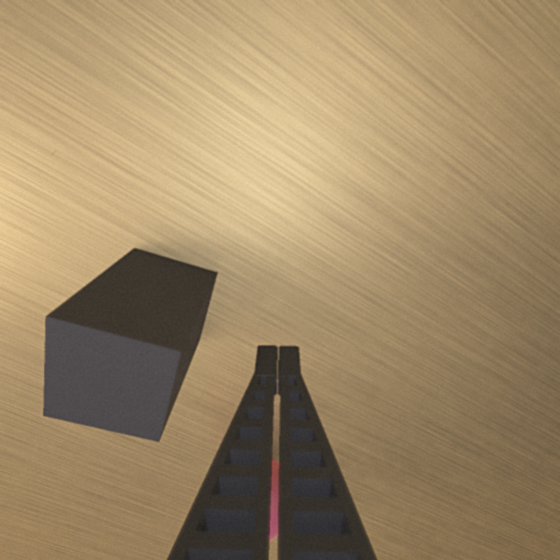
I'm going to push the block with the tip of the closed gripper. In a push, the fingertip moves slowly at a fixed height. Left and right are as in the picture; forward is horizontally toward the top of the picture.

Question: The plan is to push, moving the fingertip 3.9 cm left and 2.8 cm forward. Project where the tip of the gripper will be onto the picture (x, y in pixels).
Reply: (171, 292)

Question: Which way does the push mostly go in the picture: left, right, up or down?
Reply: left

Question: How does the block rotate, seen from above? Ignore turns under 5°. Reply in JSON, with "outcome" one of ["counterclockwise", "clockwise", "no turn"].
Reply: {"outcome": "counterclockwise"}
